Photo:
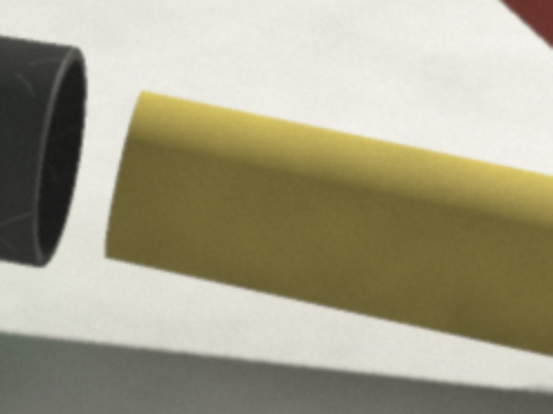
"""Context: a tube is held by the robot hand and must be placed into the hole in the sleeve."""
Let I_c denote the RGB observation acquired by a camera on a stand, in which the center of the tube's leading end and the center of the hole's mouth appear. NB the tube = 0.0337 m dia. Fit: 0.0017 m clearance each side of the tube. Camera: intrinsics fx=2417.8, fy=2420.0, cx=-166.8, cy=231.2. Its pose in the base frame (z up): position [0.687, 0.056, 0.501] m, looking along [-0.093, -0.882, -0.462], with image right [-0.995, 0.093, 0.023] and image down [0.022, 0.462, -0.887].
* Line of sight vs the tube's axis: 85°
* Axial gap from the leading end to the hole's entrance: 8 mm
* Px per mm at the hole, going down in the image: 5.4

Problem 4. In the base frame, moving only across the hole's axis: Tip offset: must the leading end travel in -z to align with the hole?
No
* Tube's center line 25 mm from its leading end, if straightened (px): (251, 194)
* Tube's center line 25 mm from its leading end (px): (250, 201)

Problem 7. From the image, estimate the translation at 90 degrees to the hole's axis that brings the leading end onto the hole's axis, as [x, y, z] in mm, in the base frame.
[8.4, 19.3, 11.6]
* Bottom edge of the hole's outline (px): (45, 255)
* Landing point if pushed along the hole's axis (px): (82, 167)

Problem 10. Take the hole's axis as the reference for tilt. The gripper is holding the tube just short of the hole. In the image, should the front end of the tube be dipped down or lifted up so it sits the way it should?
down
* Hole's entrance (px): (61, 158)

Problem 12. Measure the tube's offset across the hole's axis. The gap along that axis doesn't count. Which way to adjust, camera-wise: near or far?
Near.
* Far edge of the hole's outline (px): (78, 160)
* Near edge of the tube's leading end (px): (116, 173)

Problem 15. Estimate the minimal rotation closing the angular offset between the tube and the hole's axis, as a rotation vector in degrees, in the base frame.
[2, 4, -3]
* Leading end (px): (123, 174)
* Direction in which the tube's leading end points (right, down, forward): [-0.96, -0.21, 0.19]

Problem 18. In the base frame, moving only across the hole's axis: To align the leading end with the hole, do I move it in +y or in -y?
+y

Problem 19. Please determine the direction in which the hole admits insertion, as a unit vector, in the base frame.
[0.92, -0.40, 0.00]

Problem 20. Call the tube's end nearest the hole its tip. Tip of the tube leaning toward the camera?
Yes
